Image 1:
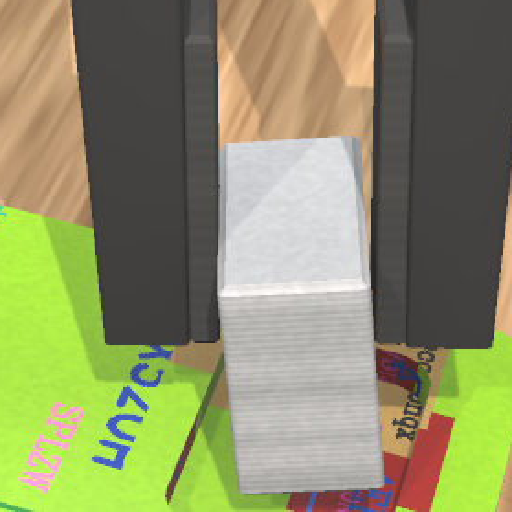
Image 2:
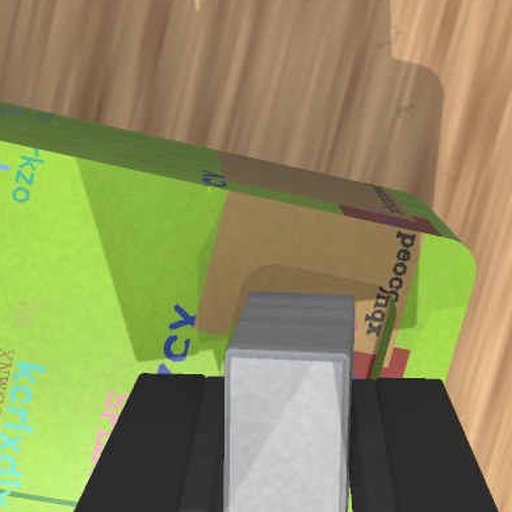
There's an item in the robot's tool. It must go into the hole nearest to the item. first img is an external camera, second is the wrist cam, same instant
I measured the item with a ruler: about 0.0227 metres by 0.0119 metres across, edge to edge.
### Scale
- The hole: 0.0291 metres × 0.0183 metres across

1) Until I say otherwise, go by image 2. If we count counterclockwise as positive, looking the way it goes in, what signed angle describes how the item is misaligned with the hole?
13.2°
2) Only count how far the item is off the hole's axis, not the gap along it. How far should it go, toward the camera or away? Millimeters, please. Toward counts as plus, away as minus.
-1.1 mm
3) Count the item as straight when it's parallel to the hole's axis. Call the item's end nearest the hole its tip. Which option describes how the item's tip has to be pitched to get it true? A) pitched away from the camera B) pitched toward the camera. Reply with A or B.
B
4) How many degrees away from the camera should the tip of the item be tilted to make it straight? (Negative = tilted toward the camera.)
-5.9°
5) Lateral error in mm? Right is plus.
0.7 mm
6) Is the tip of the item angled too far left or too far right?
Too far right
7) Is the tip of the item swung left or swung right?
It's swung right.
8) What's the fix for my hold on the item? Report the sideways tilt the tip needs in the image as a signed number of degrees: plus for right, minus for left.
-10.4°
